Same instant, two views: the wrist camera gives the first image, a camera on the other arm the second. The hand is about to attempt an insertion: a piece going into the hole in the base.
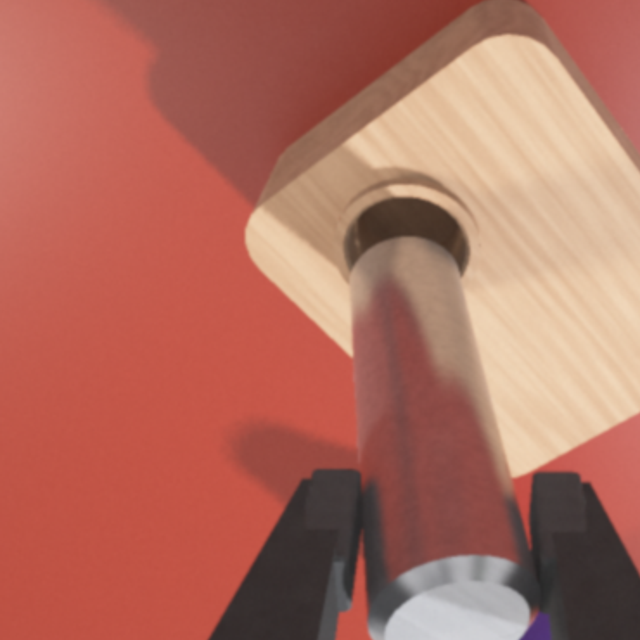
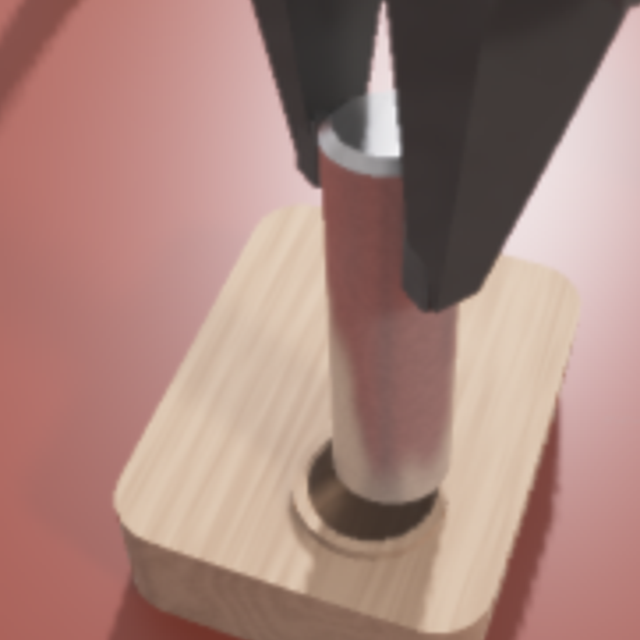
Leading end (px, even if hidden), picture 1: [404, 277]
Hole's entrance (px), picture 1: [406, 251]
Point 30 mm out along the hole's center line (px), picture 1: [396, 341]
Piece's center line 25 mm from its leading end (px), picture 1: [416, 360]
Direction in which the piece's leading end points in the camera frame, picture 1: [-0.15, -0.52, 0.84]
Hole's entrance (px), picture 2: [371, 483]
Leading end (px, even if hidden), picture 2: [392, 465]
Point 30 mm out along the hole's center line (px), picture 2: [377, 386]
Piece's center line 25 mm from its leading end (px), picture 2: [392, 367]
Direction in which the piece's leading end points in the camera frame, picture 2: [0.09, 0.76, 0.65]
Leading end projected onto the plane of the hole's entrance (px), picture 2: [391, 474]
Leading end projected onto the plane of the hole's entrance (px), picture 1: [405, 268]
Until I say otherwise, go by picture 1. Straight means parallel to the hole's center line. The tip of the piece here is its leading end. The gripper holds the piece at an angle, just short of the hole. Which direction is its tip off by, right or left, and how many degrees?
Left, 9 degrees
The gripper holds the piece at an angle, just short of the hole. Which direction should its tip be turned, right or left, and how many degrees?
Right, 9 degrees
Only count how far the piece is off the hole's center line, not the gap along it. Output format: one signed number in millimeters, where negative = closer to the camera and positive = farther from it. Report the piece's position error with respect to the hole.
4.3
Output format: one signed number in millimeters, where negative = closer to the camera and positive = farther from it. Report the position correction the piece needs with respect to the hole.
-4.3
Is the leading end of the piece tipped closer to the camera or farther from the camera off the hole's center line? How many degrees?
2 degrees closer
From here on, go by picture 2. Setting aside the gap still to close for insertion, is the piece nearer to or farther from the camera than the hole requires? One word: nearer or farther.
farther
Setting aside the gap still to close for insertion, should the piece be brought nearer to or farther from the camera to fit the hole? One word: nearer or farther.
nearer
